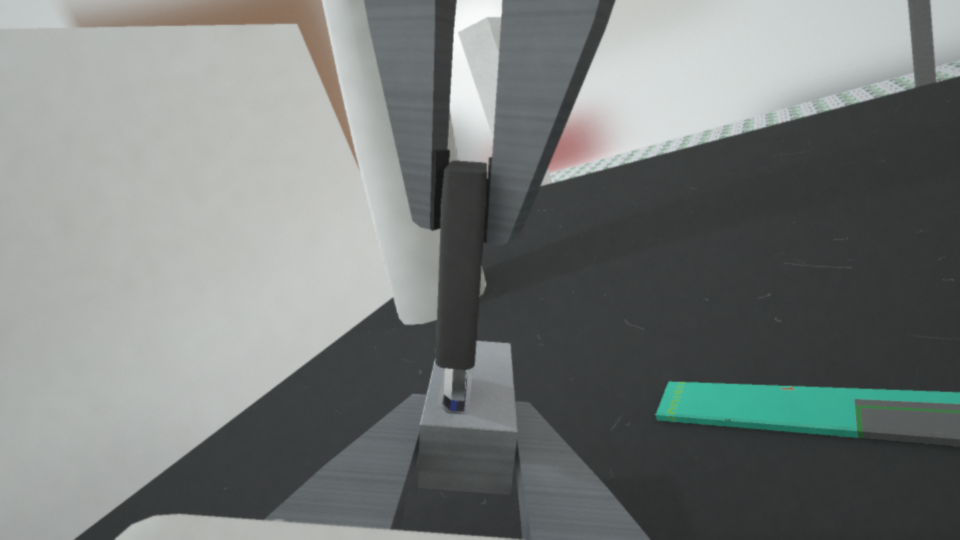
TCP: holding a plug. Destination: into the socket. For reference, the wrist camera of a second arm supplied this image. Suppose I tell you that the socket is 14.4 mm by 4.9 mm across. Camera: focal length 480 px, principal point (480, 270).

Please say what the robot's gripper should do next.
It's lined up and straight, so slide it straight in.

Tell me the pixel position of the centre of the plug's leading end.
(455, 383)

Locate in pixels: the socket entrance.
(455, 391)

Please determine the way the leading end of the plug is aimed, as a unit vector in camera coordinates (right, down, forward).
[-0.06, 0.95, 0.31]

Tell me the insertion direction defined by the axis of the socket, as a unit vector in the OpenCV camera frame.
[-0.07, 0.95, 0.32]

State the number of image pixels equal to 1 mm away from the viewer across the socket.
2.5

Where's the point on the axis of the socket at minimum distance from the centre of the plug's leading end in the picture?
(455, 383)

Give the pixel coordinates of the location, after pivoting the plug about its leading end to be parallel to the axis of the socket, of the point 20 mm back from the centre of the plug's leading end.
(460, 300)

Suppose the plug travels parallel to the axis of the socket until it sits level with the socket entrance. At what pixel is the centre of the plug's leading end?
(455, 391)
